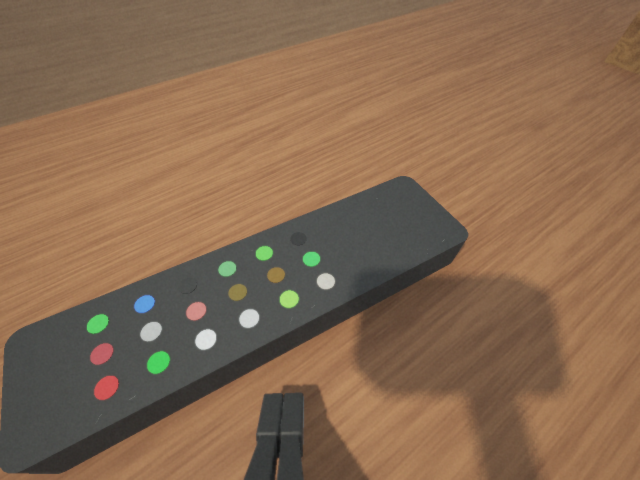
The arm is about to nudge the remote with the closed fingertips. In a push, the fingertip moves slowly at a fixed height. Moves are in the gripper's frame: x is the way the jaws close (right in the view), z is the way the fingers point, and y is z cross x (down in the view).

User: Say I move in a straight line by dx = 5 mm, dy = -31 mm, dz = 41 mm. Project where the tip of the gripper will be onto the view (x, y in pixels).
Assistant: (302, 271)

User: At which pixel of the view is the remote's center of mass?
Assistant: (269, 290)

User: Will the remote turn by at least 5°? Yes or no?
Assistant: Yes

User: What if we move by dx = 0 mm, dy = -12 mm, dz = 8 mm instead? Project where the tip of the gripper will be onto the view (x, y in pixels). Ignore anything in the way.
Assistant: (284, 357)

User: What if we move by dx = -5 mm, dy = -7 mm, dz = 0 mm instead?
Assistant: (267, 387)

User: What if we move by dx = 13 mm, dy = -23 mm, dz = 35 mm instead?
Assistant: (320, 293)
